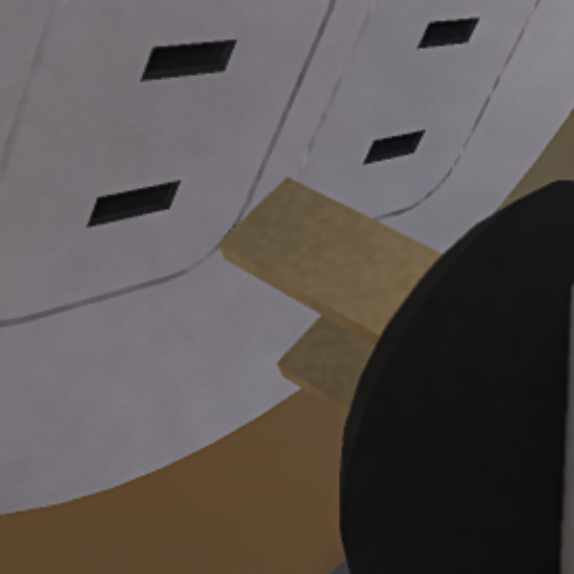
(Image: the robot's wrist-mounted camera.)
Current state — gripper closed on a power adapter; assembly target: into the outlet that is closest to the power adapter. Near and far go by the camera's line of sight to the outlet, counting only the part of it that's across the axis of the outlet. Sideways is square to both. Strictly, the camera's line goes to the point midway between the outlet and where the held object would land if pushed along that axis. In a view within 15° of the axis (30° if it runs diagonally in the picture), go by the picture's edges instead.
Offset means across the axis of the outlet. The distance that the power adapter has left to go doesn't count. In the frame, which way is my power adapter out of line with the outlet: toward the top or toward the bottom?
bottom
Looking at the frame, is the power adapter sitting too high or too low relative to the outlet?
Too low
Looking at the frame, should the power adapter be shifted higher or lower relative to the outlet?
Higher
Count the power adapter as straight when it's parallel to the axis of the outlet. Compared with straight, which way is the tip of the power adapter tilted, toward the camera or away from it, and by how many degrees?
Away from the camera, 11°
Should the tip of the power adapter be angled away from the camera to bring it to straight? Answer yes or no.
no
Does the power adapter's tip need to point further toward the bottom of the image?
No
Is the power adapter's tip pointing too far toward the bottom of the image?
Yes
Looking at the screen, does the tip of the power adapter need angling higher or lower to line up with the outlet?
Higher
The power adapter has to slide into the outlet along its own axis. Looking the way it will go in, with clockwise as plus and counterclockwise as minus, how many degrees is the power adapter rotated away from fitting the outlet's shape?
-35°
